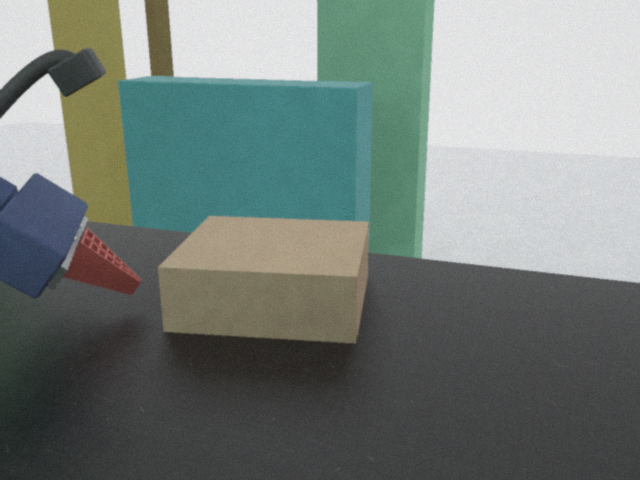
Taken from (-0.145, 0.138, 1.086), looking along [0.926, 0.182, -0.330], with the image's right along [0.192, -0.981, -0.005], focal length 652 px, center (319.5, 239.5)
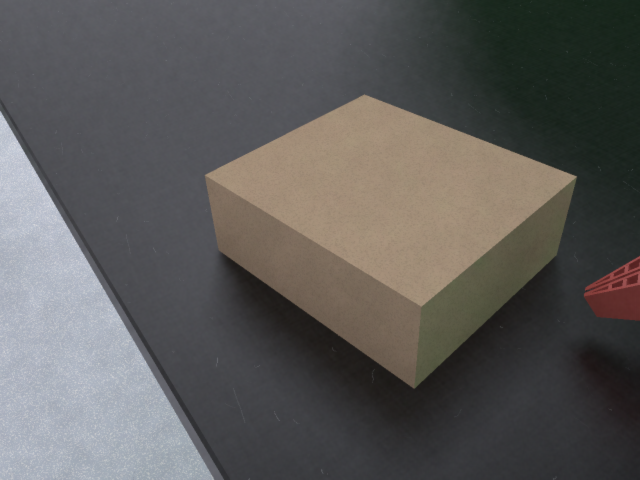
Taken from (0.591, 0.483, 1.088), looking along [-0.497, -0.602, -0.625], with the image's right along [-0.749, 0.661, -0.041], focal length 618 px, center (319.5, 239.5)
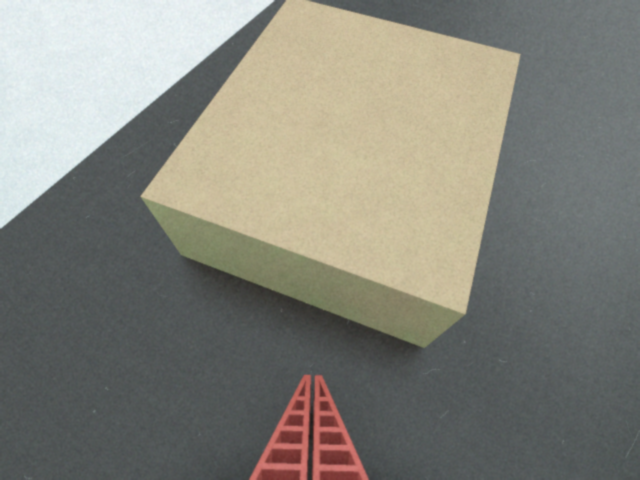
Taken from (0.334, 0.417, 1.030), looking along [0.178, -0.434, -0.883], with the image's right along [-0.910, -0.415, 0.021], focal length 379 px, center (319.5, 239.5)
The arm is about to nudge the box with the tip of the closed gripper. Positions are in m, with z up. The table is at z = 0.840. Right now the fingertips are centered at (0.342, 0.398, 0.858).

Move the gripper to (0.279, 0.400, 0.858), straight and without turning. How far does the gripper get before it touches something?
All the way

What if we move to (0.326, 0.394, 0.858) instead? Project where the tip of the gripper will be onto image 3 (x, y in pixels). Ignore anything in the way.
(350, 395)

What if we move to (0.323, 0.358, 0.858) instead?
(385, 321)

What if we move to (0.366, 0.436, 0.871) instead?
(208, 455)

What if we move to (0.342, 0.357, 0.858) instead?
(349, 302)

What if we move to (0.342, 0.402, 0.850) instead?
(309, 398)

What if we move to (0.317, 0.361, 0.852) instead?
(392, 336)
